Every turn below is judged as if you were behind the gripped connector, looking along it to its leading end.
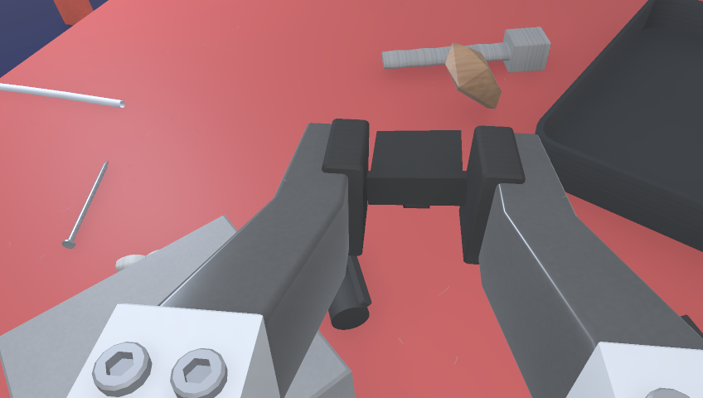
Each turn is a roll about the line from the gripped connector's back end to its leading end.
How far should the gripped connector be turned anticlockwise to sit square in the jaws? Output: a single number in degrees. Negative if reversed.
-6
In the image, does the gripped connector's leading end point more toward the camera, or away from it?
Away
